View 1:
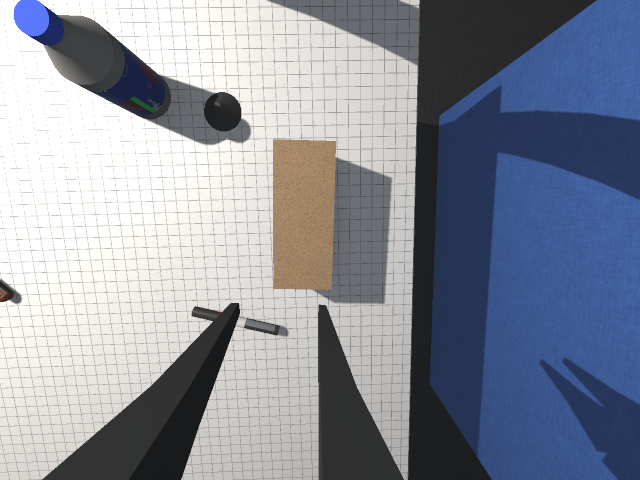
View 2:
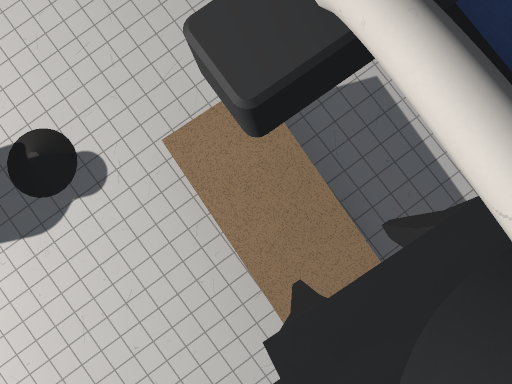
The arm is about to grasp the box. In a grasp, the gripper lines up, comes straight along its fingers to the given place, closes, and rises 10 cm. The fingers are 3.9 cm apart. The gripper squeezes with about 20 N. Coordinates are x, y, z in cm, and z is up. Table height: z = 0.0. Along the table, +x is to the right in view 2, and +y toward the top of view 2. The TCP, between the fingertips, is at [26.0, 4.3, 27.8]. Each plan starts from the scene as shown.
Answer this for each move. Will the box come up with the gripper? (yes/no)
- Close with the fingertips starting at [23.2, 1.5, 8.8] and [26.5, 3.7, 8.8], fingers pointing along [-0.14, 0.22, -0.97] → no
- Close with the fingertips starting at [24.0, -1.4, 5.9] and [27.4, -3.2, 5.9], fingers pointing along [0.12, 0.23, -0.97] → no
